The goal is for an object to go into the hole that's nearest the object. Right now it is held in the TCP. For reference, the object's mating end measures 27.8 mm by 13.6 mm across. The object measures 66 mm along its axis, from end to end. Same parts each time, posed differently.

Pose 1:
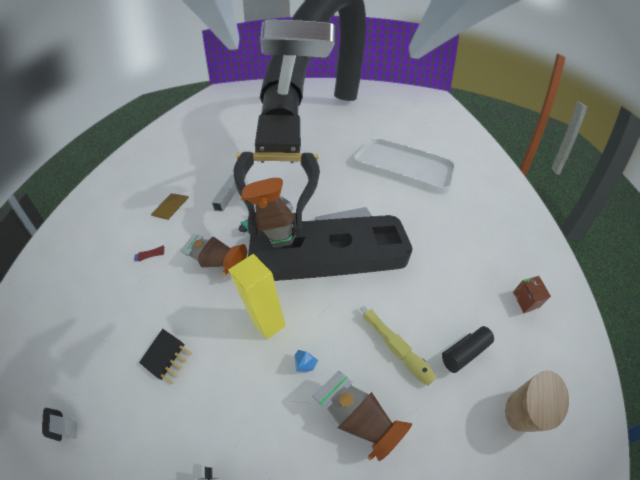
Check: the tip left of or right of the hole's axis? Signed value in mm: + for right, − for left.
-8.1
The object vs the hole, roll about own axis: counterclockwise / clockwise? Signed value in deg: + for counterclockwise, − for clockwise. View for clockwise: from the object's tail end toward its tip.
0.0
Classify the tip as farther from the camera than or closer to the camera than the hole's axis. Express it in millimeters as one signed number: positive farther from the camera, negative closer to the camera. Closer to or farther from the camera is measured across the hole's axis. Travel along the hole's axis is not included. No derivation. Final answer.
-1.0
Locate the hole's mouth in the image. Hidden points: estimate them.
x=291, y=242
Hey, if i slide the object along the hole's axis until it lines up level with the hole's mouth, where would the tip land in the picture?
x=283, y=244

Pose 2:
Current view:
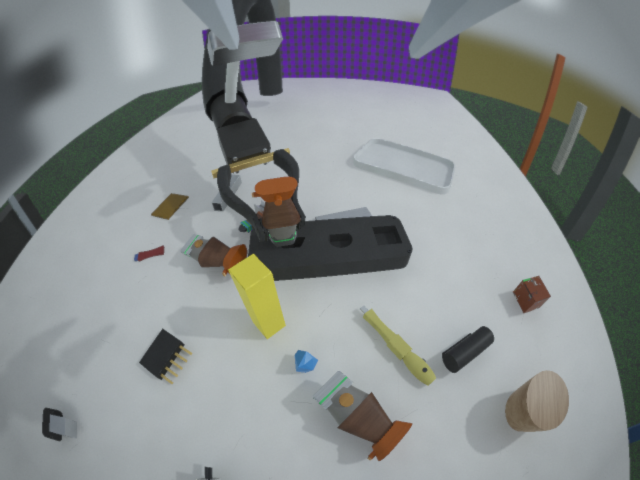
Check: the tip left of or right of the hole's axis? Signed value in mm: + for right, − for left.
-7.0
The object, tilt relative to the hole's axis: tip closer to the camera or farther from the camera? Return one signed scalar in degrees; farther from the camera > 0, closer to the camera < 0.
0.0
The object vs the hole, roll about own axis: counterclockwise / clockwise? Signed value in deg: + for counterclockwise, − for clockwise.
+6.0
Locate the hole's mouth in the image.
x=291, y=242
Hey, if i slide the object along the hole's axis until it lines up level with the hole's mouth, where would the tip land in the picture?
x=284, y=243

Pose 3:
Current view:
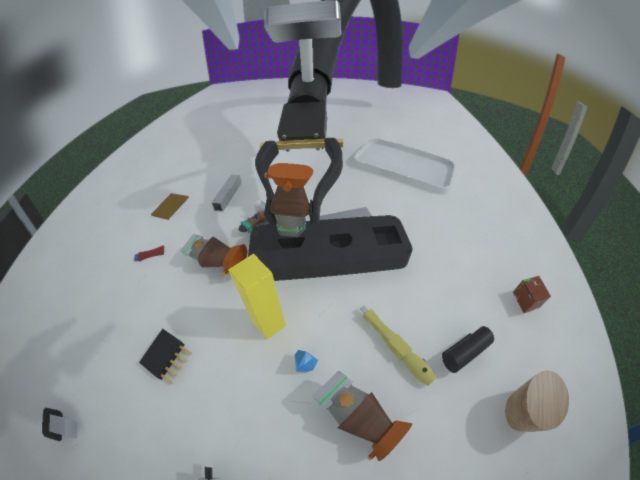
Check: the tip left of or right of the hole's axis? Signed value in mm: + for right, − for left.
0.0
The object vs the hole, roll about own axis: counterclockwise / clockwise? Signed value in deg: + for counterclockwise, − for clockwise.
-10.0
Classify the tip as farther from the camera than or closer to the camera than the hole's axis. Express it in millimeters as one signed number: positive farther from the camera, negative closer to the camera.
-2.7
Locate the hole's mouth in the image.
x=291, y=242
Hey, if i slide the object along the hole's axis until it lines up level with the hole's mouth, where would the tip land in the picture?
x=291, y=244

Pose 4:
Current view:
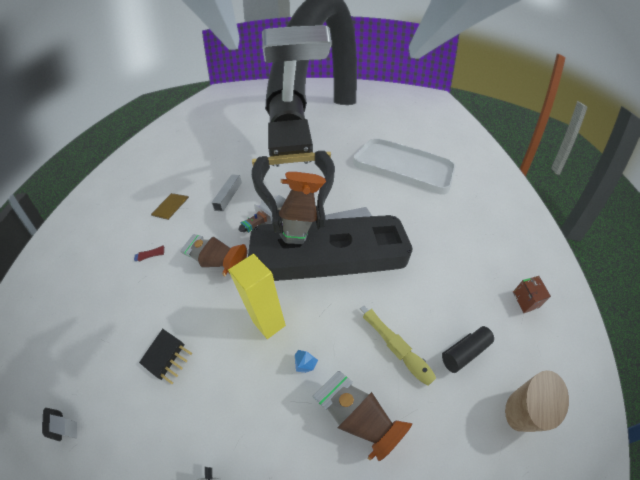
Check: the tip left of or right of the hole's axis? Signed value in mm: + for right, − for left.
+2.5
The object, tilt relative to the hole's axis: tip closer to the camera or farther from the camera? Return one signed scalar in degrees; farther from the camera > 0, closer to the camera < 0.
-10.4
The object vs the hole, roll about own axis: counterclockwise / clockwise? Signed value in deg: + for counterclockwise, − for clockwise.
+2.6
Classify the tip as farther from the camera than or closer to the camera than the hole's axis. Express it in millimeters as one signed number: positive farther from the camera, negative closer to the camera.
-0.6
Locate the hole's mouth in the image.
x=291, y=242
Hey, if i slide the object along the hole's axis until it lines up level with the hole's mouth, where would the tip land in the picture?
x=294, y=242

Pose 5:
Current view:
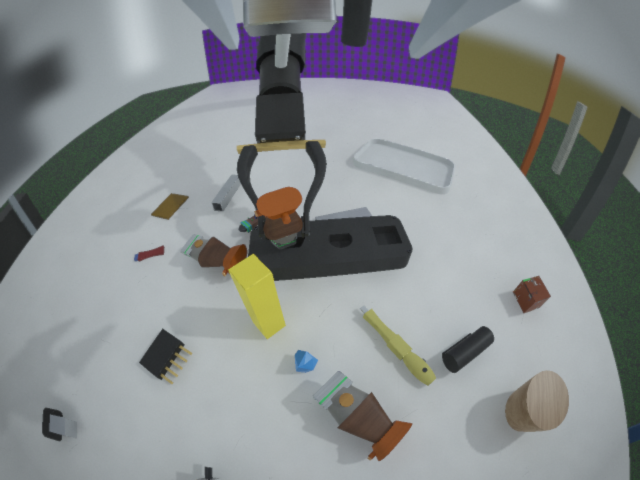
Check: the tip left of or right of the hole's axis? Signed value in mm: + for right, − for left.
-5.5
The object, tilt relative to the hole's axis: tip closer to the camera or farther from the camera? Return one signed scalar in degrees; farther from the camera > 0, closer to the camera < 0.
+15.7
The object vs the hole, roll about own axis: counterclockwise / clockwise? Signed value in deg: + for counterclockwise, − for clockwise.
+17.9
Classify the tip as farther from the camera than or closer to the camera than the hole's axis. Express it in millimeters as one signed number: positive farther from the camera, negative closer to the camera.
-1.3
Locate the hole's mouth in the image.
x=291, y=242
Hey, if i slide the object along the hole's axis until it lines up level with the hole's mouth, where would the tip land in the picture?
x=286, y=244

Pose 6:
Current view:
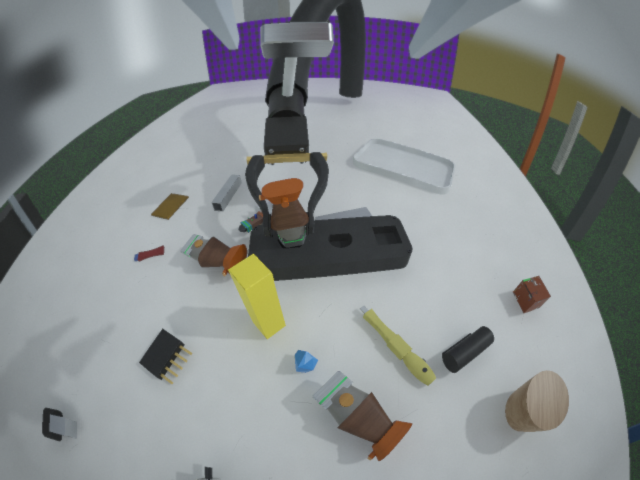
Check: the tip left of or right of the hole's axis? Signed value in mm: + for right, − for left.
+2.4
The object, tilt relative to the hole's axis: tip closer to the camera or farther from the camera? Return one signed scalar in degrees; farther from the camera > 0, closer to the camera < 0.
0.0
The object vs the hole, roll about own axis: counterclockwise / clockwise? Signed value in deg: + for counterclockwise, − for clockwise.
+5.0
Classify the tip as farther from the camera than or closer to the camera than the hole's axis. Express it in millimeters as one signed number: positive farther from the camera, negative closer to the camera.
+0.2
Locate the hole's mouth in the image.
x=291, y=242
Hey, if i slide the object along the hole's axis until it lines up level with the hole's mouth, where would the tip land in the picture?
x=293, y=242
